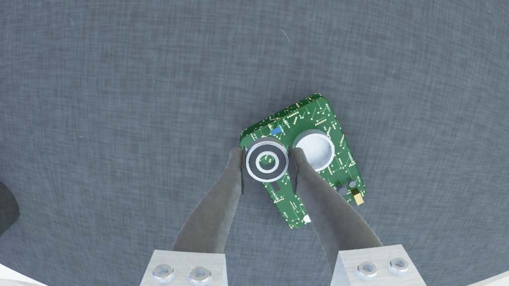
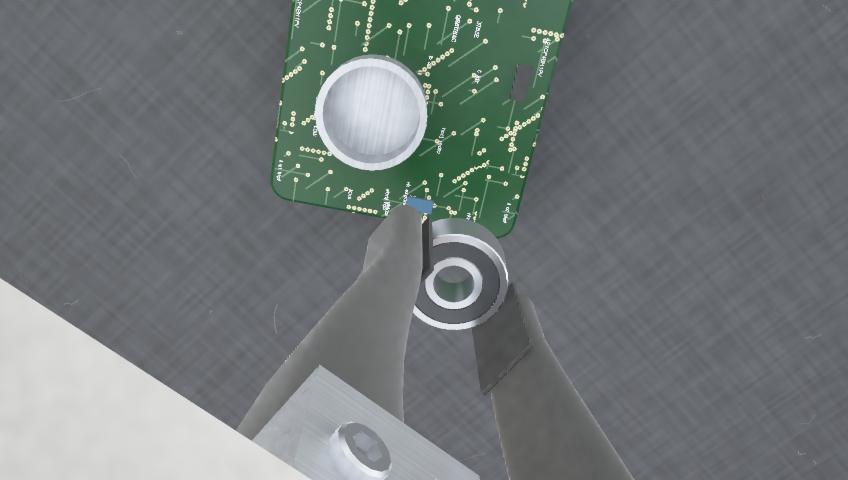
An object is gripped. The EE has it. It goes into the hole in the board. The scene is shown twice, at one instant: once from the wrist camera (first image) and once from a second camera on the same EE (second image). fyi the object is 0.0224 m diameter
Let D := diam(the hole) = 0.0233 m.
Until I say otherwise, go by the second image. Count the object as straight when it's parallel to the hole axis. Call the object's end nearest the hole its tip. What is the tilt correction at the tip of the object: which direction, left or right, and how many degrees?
Left, 2°
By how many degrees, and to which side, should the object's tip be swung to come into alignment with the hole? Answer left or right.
2 degrees, left
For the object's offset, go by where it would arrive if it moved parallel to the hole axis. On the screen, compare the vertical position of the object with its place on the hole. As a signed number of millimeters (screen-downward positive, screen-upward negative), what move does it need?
-27.6 mm
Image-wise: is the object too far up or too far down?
Too far down
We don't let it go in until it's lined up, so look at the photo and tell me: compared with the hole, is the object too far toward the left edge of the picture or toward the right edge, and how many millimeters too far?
Toward the right edge, 19.0 mm
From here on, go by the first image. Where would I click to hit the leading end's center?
x=266, y=156
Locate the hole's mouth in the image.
x=314, y=153
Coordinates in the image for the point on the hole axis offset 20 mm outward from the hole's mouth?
x=321, y=166
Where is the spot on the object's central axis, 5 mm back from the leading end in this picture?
x=267, y=160
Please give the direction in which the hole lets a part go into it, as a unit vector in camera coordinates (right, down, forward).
[0.00, -0.35, 0.94]
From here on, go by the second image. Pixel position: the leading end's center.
x=453, y=265
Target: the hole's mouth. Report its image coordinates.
x=371, y=116
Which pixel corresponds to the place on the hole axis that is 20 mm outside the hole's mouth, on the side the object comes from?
x=364, y=133
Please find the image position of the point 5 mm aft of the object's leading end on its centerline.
x=453, y=276
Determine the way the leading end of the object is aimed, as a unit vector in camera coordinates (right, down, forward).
[0.04, -0.40, 0.91]
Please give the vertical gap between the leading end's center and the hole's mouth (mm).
26.7
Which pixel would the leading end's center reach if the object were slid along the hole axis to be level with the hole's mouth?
x=449, y=224
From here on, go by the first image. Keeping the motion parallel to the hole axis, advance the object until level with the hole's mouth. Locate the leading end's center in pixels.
x=265, y=140
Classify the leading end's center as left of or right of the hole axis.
left
